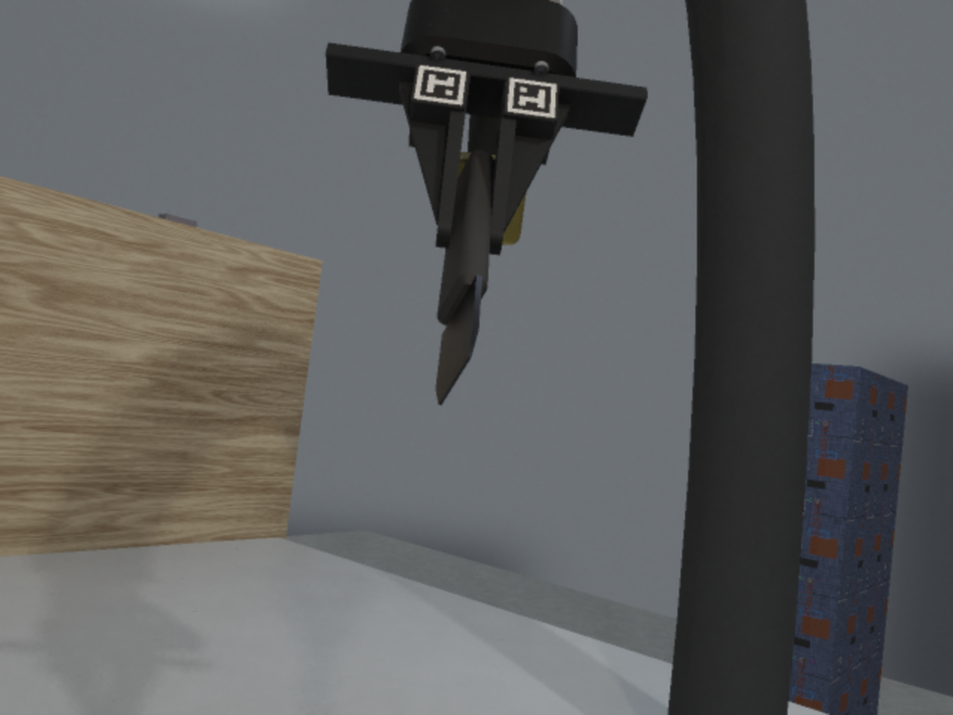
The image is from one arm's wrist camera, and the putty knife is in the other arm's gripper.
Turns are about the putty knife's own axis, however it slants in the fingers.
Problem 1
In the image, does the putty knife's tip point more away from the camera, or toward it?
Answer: toward
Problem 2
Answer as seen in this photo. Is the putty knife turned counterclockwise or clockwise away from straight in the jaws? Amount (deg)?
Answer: clockwise, 18 degrees
